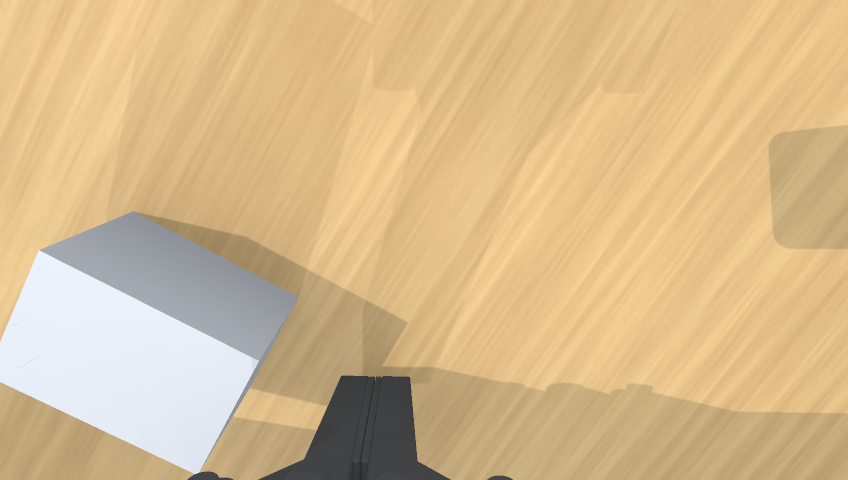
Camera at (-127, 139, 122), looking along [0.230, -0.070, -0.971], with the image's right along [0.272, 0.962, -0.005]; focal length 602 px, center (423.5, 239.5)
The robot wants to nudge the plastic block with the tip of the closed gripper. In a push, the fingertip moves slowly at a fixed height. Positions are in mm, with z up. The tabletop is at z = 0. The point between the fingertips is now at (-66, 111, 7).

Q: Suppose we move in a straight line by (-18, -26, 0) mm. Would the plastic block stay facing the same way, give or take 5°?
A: No.

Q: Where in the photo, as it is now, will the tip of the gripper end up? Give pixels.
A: (230, 366)

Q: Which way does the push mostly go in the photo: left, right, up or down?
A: left

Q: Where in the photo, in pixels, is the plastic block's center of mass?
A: (162, 331)

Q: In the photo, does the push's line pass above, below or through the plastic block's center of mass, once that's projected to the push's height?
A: Below it

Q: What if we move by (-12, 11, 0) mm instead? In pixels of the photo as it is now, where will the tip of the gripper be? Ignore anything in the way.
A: (410, 348)
